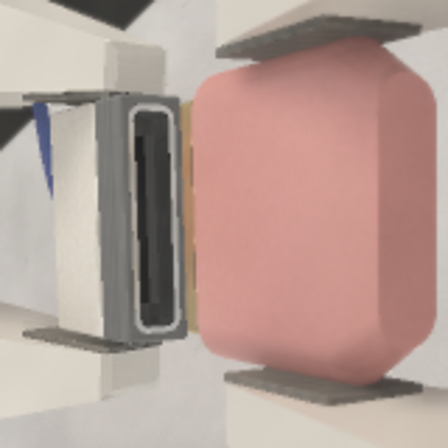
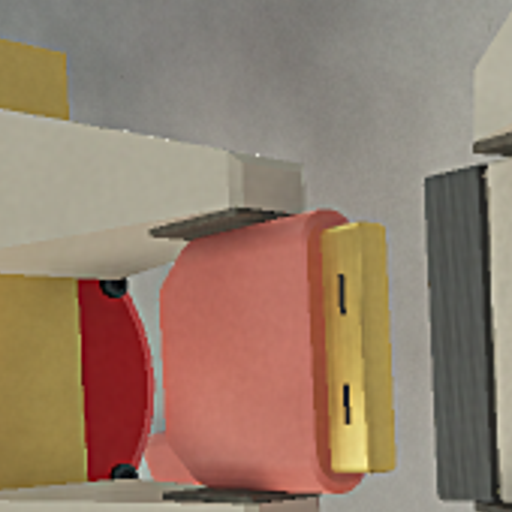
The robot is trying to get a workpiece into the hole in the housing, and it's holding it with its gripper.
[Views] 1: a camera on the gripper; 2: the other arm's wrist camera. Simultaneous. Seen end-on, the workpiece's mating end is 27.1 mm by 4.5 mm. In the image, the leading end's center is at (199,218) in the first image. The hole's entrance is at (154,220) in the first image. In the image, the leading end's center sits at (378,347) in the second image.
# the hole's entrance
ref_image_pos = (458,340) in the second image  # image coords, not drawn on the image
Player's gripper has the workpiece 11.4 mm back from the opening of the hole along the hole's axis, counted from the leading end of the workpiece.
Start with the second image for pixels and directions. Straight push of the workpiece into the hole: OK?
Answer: Yes. It's lined up and straight, so guide it straight in.
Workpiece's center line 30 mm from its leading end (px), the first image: (363,214)
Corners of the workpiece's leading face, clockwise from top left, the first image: (179,101), (212,103), (218,330), (186,333)
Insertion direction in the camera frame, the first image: [-0.50, -0.09, 0.86]
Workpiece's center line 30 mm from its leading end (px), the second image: (211,363)
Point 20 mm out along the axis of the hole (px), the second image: (324,352)
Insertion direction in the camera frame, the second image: [0.73, -0.01, -0.68]
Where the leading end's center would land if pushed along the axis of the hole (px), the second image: (458,340)
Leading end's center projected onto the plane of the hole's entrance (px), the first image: (154,220)
